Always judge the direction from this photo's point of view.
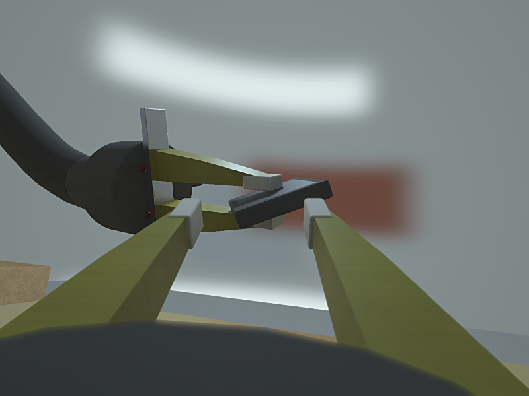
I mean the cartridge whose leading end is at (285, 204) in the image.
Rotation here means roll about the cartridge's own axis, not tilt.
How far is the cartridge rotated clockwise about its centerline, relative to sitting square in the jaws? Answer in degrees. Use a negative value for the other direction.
-15
